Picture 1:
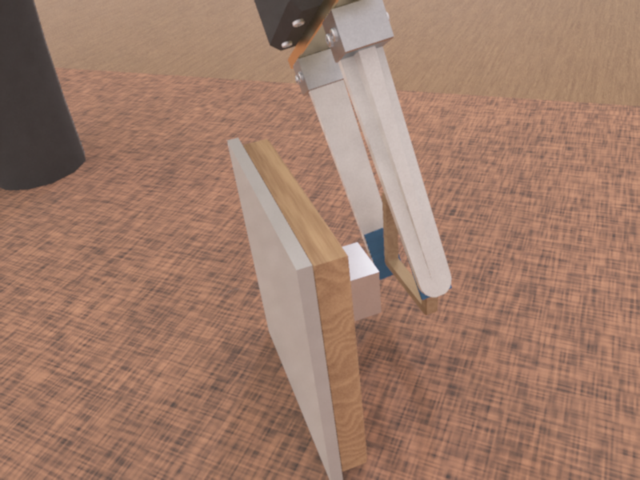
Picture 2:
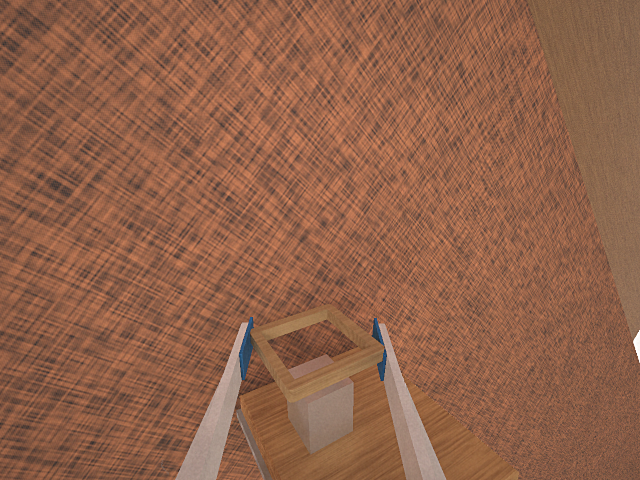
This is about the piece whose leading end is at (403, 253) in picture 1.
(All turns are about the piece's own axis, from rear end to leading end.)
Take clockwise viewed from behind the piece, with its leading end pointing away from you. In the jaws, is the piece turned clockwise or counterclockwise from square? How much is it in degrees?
counterclockwise, 30 degrees
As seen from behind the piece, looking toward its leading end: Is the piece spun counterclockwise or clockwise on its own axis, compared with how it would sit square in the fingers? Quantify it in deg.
counterclockwise, 30 degrees
